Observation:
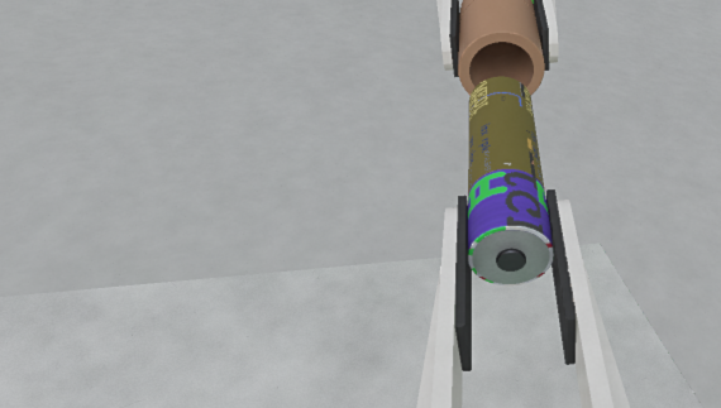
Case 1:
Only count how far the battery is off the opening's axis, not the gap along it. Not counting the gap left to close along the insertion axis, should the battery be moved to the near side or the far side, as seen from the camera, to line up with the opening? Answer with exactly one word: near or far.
near

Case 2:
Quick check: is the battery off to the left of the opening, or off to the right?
It's off to the left.

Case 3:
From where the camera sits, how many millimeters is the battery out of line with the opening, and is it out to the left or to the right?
1.3 mm, to the left

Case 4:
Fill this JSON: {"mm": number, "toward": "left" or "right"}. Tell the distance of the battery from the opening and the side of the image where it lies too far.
{"mm": 1.3, "toward": "left"}
